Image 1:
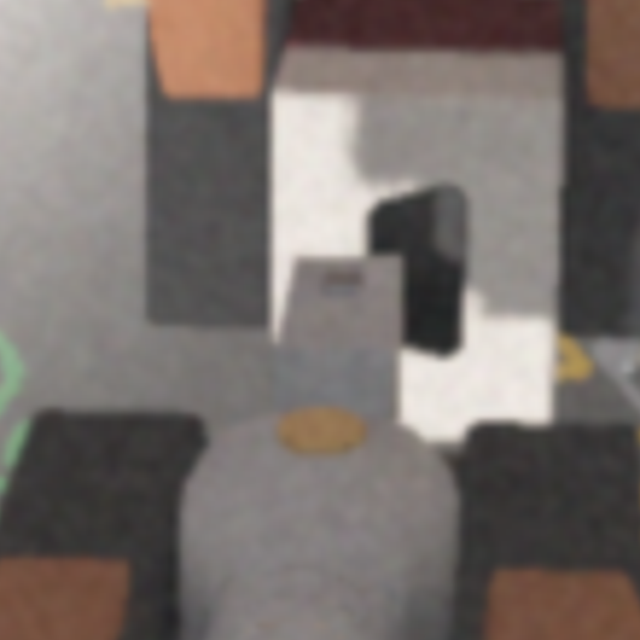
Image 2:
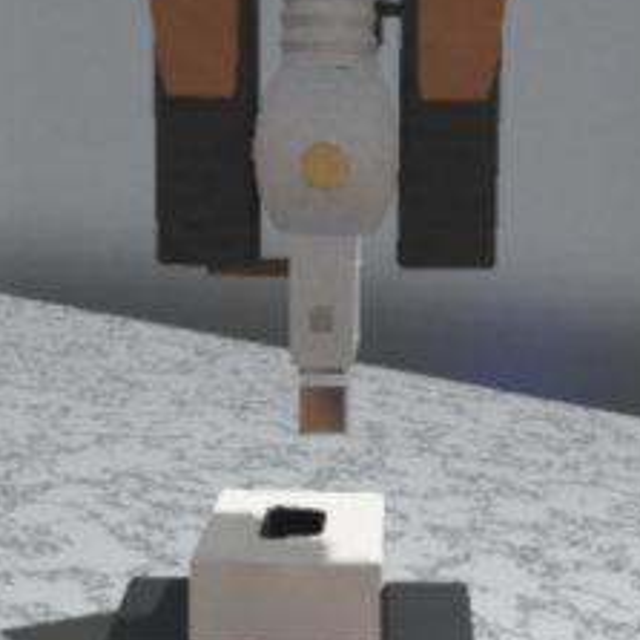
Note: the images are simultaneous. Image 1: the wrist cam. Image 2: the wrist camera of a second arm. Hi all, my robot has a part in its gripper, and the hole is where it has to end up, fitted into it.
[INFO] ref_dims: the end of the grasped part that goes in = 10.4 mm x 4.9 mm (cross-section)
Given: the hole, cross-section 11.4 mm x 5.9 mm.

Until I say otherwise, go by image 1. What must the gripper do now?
Move the part 3.0 mm to the right and 0.6 mm toward the viewer. Then slide it straight in.
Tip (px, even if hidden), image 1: (356, 343)
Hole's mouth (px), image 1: (415, 272)
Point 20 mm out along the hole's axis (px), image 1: (398, 415)
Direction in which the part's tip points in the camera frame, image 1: [0.02, -0.29, 0.96]
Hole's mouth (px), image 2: (294, 521)
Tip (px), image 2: (325, 424)
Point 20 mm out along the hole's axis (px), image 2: (295, 326)
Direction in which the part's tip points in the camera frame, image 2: [-0.02, 0.98, 0.17]
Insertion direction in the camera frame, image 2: [-0.02, 0.98, 0.18]
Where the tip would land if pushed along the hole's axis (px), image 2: (323, 521)
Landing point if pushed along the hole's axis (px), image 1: (367, 275)
